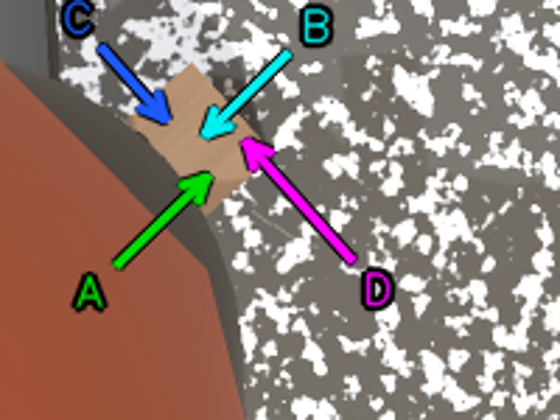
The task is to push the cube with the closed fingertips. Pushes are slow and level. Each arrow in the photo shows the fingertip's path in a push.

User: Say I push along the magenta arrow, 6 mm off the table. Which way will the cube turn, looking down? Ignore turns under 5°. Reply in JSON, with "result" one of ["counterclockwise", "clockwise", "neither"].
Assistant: {"result": "counterclockwise"}
